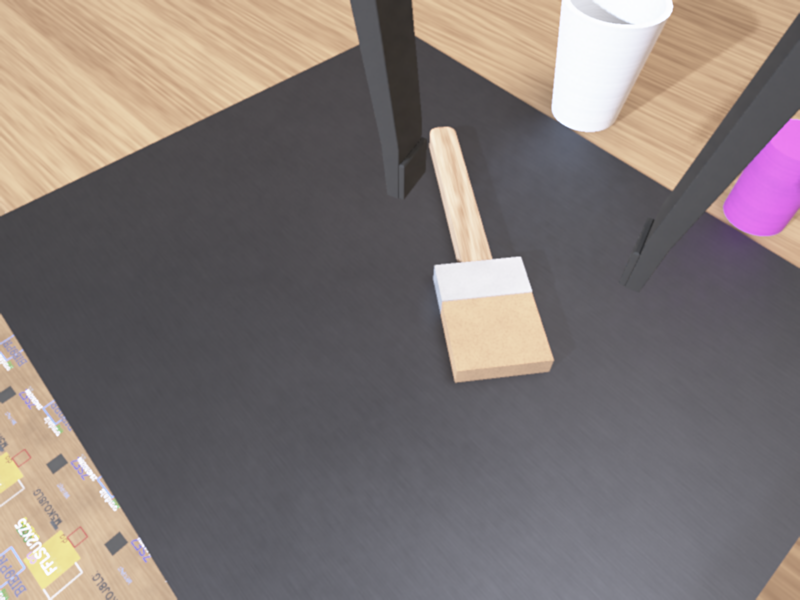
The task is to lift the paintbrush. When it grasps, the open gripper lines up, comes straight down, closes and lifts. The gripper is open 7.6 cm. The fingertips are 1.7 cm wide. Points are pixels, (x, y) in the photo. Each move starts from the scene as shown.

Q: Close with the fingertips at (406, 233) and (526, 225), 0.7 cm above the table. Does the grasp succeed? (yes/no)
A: yes

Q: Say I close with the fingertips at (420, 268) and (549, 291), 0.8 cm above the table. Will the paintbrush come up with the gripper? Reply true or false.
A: true

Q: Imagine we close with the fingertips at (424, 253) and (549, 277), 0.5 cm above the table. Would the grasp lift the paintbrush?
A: Yes.

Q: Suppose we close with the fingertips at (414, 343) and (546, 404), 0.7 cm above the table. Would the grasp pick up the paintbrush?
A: No.

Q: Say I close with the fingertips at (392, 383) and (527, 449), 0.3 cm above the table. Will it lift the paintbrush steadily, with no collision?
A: No.

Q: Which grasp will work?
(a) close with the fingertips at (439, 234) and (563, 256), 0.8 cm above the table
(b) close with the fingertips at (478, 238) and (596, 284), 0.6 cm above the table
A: (a)

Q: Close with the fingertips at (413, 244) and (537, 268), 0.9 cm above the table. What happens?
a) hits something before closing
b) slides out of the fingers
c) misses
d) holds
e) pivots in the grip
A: d
